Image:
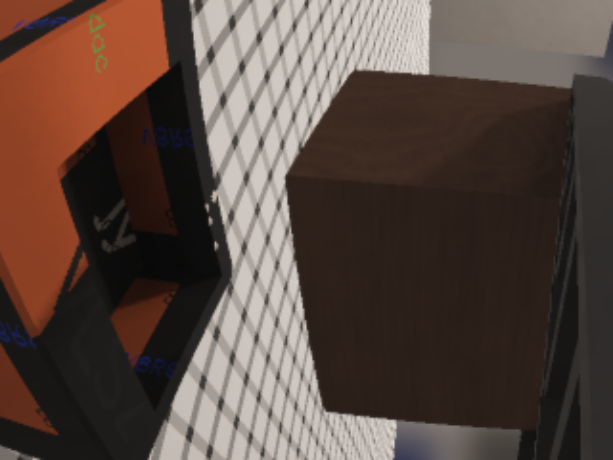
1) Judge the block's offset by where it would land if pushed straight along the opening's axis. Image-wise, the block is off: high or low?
High
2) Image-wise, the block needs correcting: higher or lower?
Lower
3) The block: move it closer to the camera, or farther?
Closer
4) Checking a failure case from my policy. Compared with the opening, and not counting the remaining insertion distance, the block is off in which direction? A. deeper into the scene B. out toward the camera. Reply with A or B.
A
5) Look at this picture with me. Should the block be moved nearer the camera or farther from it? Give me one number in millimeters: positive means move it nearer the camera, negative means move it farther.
+2.2 mm
